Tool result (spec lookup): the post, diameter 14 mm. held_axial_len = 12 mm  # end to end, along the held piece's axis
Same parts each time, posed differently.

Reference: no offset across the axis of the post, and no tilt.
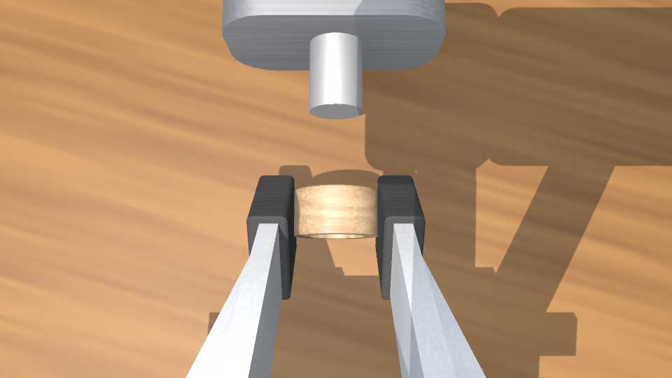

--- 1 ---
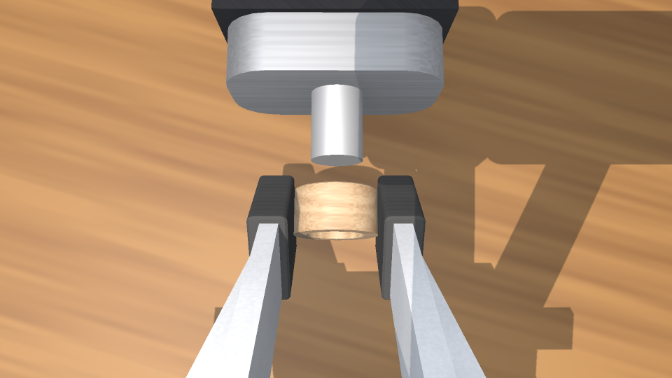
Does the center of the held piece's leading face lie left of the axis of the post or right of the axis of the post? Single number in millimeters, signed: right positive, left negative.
0
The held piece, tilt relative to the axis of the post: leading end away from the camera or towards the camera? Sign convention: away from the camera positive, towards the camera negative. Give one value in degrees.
2
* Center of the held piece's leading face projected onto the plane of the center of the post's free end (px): (336, 156)

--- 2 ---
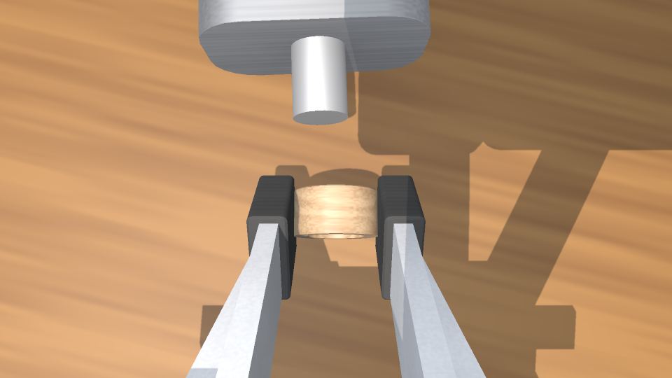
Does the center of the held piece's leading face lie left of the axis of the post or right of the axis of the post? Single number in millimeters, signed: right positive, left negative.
3
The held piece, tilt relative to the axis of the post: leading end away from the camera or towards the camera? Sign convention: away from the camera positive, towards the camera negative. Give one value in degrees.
1
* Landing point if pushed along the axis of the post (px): (333, 121)

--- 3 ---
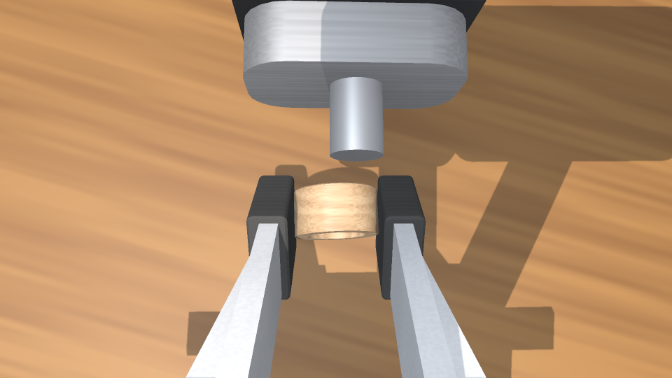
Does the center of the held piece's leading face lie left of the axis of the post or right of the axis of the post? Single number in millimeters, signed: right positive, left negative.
-6
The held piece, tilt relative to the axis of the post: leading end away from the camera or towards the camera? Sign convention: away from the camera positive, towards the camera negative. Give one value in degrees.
2
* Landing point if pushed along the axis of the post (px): (335, 155)

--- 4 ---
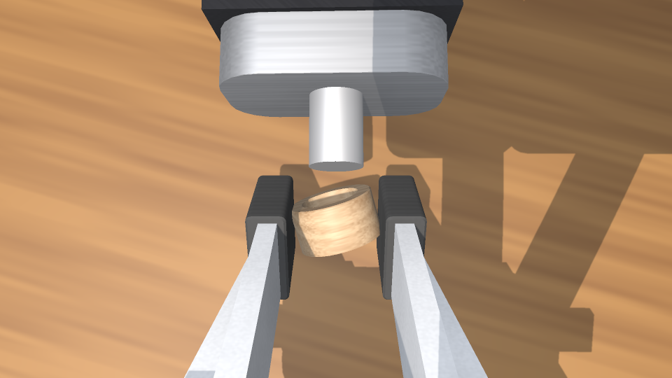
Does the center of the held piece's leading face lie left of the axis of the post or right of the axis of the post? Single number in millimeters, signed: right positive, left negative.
-2
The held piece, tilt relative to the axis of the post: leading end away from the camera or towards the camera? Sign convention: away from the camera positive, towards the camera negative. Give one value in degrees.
-20
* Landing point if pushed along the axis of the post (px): (329, 166)

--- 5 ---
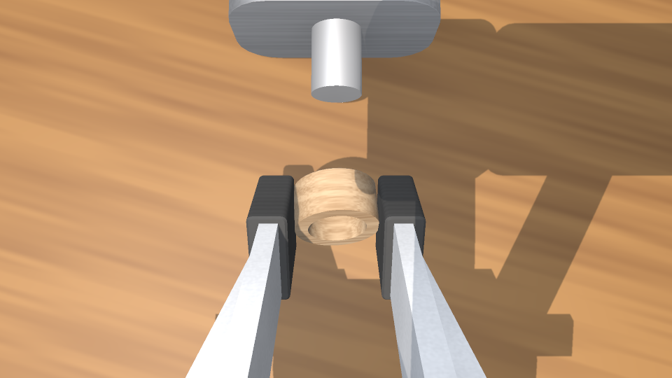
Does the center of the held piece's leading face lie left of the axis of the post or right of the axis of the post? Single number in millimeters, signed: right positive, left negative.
-1
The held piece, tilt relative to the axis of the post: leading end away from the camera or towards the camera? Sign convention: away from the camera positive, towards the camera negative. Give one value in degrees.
19
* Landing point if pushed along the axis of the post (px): (334, 89)

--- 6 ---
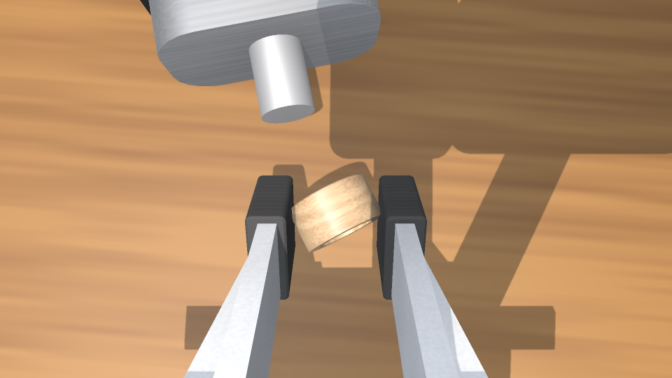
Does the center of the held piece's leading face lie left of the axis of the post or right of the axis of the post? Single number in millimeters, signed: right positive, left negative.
6
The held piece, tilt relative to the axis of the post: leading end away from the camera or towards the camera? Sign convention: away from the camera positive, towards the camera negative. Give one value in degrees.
0
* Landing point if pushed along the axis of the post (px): (309, 111)
